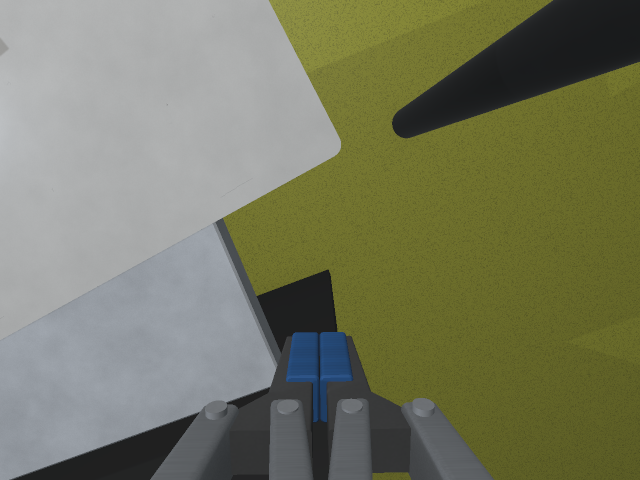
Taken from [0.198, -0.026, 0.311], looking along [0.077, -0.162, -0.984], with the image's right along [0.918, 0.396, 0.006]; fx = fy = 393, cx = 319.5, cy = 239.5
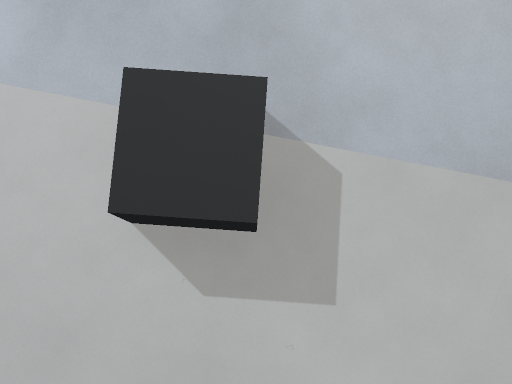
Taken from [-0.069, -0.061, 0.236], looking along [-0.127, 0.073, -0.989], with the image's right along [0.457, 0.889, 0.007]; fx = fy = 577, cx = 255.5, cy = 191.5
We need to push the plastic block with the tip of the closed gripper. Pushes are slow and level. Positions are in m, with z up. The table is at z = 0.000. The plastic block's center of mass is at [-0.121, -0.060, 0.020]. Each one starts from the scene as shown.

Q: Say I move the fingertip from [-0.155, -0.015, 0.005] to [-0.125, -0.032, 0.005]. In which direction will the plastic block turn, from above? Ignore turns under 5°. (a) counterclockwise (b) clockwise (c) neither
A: b

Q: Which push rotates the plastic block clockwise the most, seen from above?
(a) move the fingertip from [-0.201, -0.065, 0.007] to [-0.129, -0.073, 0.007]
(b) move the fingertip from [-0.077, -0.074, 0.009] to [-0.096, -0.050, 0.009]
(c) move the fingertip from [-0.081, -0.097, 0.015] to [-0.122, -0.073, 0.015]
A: (c)

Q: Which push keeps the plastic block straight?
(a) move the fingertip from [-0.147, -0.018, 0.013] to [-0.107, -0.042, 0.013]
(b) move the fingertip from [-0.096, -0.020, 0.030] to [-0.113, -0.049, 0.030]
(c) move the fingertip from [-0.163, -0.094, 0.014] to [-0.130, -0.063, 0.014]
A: (b)

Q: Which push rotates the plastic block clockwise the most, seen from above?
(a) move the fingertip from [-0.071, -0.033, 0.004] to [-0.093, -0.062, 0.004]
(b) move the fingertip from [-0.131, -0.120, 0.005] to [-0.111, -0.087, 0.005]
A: (a)

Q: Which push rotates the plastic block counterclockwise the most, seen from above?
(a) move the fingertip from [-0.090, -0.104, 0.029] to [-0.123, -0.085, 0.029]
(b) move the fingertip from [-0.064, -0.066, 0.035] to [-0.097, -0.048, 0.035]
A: (b)
